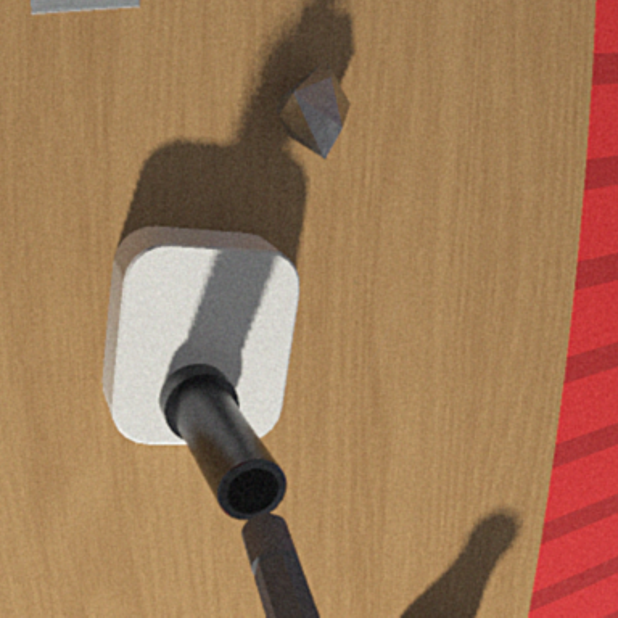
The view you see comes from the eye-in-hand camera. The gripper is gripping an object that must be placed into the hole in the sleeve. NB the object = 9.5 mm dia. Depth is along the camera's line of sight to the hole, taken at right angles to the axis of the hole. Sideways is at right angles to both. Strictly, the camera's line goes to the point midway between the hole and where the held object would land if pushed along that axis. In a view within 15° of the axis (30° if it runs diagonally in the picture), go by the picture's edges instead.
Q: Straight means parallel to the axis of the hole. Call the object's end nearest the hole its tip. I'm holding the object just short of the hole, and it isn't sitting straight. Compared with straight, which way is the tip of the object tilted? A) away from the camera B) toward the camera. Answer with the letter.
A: B
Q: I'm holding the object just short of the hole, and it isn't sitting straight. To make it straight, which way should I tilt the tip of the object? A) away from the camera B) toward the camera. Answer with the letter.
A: A
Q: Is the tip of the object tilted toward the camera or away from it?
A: toward
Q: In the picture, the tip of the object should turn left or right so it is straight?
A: left
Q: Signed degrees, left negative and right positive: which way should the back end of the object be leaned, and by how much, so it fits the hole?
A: +11°
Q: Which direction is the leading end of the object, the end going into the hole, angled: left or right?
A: right
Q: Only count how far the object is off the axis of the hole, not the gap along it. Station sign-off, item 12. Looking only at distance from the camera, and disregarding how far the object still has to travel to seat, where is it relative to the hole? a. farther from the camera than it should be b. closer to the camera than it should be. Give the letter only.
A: a
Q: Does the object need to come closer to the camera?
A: Yes.
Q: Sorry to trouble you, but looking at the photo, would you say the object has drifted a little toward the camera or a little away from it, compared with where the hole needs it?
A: away
